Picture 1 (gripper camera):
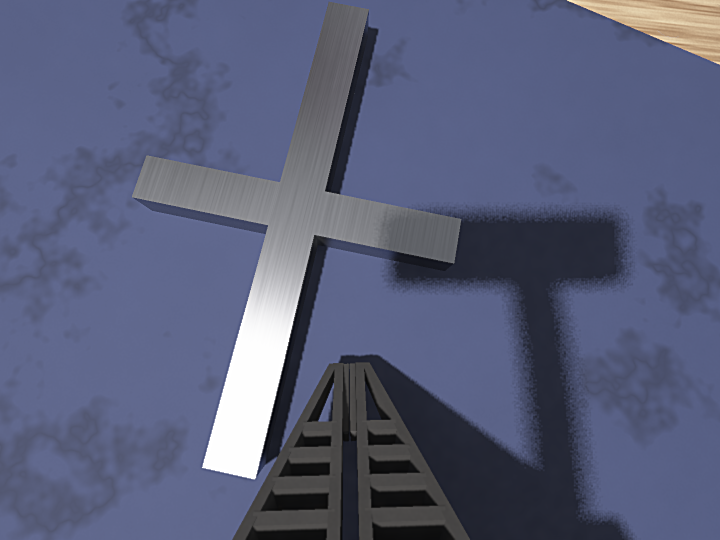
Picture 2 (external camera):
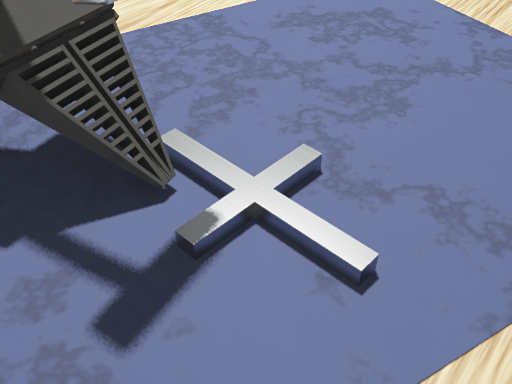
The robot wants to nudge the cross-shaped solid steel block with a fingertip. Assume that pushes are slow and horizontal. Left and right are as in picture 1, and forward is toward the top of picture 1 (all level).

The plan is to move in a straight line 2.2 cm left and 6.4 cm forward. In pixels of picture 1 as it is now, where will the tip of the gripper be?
(283, 169)

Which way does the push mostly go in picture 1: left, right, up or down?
up

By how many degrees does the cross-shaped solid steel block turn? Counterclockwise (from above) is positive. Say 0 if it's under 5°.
0
